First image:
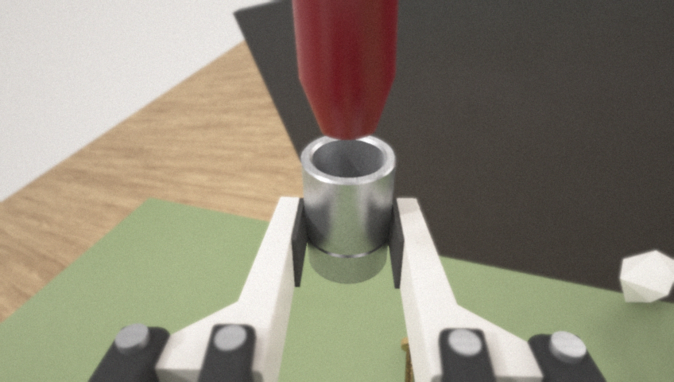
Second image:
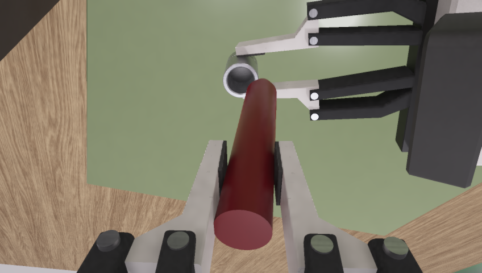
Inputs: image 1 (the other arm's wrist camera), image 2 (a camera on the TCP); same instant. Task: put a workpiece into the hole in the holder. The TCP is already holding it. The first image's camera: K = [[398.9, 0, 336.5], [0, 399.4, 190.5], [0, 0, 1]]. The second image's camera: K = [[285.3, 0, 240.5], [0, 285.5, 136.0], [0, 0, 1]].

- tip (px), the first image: (348, 128)
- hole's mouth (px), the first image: (348, 155)
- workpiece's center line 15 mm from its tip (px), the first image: (346, 44)
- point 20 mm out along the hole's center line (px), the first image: (349, 71)
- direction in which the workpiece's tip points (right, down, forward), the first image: [0.04, 0.85, 0.53]
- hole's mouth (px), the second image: (240, 81)
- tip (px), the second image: (262, 86)
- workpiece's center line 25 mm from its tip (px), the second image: (259, 106)
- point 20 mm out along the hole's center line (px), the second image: (239, 93)
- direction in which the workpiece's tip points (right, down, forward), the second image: [0.12, -0.54, 0.83]
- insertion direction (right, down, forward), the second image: [0.03, -0.50, 0.86]
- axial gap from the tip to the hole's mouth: 14.0 mm
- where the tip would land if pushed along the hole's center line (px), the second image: (261, 78)
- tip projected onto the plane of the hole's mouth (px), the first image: (347, 188)

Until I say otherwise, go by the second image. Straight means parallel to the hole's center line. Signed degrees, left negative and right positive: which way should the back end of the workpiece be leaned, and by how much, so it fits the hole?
+5.1°

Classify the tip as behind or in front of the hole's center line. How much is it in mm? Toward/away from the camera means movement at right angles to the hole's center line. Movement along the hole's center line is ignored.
1.5 mm in front

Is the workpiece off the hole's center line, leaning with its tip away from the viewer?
no

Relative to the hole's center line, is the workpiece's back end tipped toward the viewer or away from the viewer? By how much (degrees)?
2.4 deg away

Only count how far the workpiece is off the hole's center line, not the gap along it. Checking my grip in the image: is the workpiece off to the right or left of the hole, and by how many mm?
Right, 12.9 mm

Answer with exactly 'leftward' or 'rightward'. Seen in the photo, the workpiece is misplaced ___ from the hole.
rightward
